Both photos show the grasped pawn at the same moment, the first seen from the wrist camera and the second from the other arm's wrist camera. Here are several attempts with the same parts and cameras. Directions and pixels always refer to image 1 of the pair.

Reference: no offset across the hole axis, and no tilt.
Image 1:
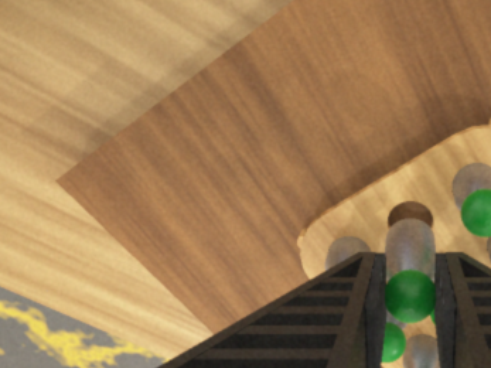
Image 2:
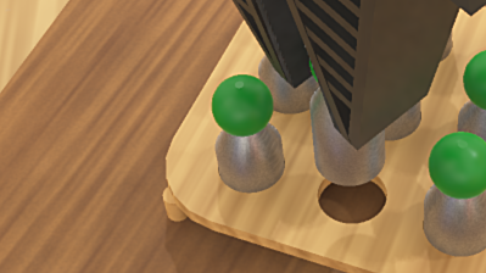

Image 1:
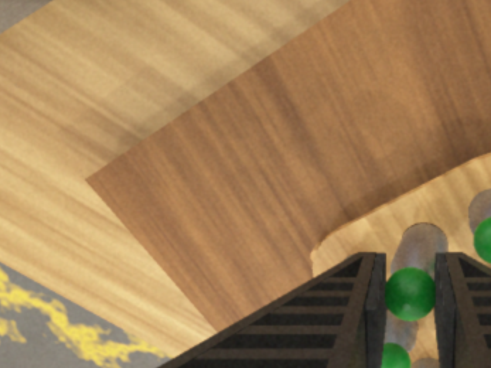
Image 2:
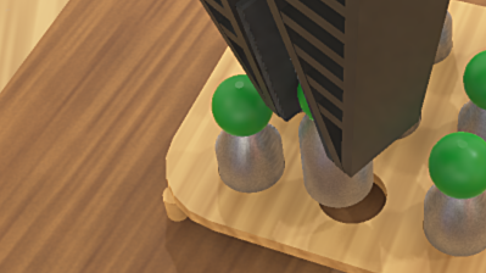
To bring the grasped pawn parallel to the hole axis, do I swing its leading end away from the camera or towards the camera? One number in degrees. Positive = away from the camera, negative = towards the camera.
-2

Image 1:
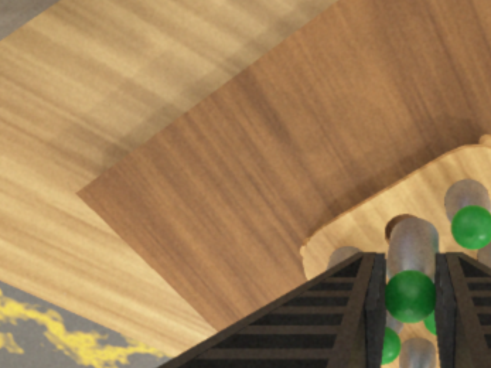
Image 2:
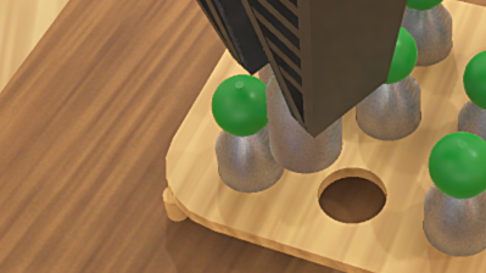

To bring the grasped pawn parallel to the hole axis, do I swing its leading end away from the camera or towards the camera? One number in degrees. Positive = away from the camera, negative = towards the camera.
1
